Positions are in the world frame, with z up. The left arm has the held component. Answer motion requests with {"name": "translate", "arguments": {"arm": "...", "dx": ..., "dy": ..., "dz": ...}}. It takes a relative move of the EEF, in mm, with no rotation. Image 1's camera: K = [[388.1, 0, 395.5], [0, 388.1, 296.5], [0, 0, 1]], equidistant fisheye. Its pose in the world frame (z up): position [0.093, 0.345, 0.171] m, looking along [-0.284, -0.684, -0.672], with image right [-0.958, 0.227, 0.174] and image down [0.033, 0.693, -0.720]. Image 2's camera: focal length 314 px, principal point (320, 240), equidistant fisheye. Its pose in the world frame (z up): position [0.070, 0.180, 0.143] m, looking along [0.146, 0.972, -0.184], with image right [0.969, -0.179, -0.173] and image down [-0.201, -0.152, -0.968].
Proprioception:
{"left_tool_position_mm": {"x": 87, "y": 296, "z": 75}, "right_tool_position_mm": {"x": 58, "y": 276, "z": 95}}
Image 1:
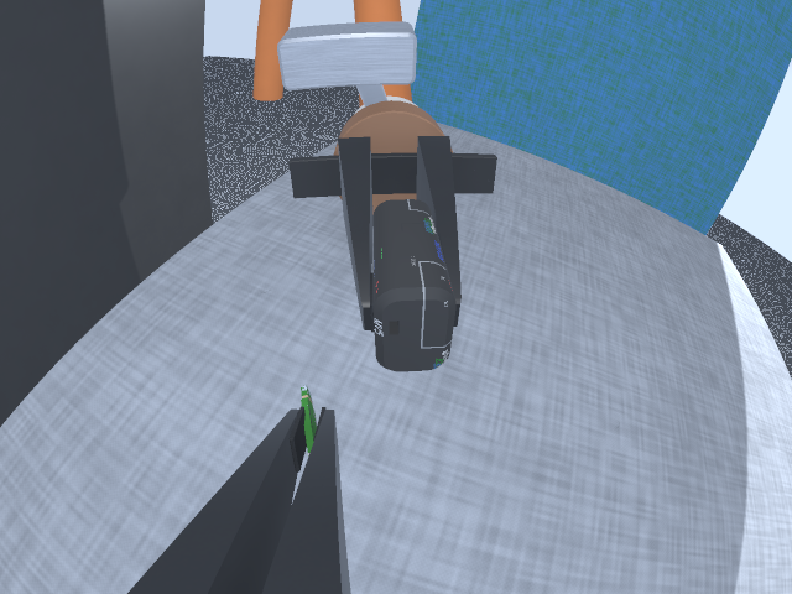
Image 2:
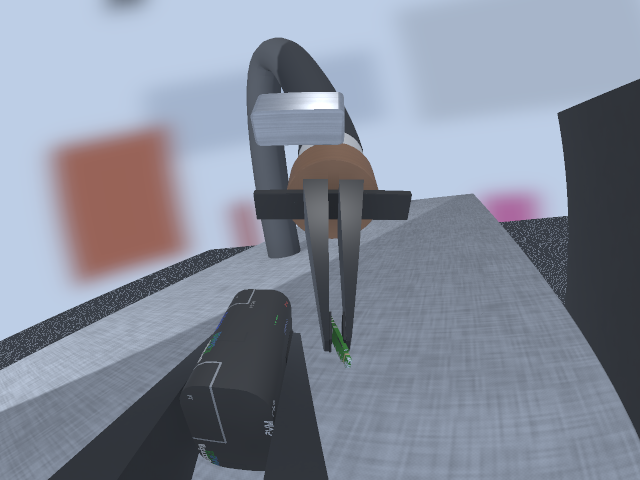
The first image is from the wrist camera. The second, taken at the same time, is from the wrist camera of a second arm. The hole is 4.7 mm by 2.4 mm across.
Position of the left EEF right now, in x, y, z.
{"x": 87, "y": 296, "z": 75}
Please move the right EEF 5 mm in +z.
{"name": "translate", "arguments": {"arm": "right", "dx": 0, "dy": 0, "dz": 5}}
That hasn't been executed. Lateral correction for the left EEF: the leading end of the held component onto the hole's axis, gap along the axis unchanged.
{"name": "translate", "arguments": {"arm": "left", "dx": -22, "dy": 2, "dz": 27}}
